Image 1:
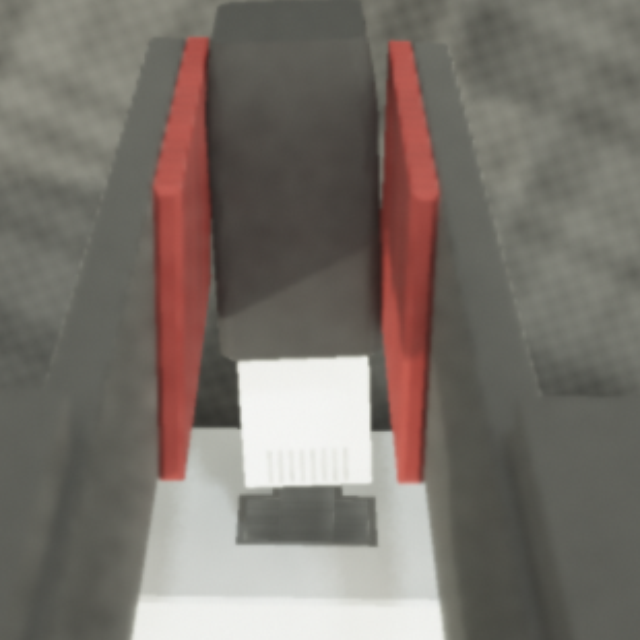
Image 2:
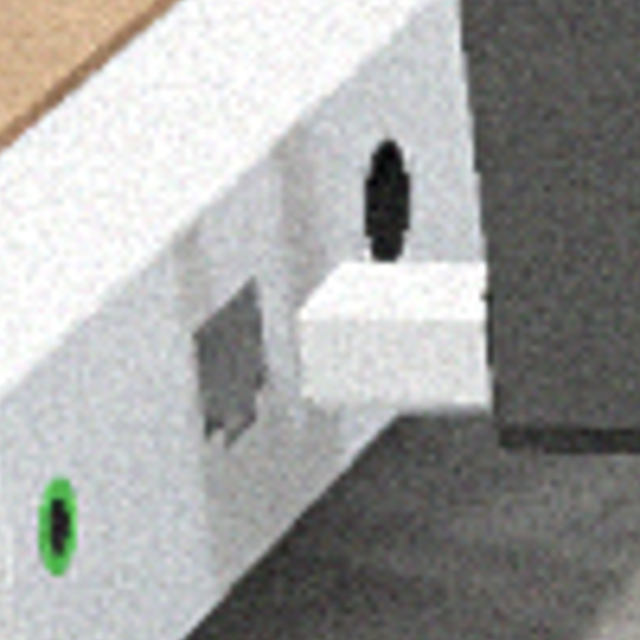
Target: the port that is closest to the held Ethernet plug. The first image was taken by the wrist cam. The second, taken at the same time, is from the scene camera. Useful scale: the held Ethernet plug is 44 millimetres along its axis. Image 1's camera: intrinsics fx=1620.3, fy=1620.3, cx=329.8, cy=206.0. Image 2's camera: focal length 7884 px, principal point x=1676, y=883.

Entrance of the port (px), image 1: x=307, y=520
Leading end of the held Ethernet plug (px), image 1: x=308, y=467
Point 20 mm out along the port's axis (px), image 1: x=311, y=338
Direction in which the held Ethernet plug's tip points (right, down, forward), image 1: [0.03, 0.92, 0.38]
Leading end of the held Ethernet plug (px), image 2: x=320, y=330
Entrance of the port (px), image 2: x=230, y=356
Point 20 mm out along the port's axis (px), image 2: x=479, y=364
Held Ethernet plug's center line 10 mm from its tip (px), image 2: x=447, y=333
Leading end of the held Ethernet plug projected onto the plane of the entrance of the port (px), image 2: x=227, y=327
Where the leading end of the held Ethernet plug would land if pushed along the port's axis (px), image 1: x=307, y=534
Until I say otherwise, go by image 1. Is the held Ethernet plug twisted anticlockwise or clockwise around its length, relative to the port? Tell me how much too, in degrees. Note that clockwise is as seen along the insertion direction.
0°
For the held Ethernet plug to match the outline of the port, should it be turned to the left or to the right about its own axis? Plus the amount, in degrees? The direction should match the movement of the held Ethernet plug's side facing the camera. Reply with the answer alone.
0°
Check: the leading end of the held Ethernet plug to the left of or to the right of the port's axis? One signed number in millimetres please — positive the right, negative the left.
0.0
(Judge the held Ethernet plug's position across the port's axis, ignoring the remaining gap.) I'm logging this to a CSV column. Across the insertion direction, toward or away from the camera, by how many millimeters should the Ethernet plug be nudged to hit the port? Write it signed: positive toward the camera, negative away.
-2.4
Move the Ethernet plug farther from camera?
Yes
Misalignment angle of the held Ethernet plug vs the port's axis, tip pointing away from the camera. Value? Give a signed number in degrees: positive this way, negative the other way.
-1
